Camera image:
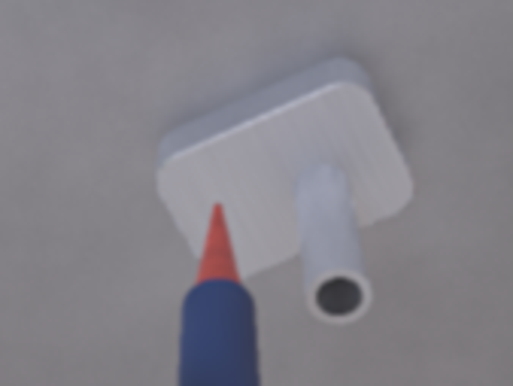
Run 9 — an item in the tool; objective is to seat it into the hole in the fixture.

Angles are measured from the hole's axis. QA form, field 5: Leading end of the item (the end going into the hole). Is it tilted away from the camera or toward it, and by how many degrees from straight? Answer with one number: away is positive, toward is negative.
5°
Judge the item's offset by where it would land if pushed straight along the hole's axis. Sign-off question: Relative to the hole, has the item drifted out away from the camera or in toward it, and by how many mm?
In toward the camera, 23.3 mm
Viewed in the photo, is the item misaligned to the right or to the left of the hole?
Left
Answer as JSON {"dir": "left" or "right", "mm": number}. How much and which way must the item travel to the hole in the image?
{"dir": "right", "mm": 18.3}
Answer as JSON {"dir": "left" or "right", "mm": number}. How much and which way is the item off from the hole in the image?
{"dir": "left", "mm": 18.3}
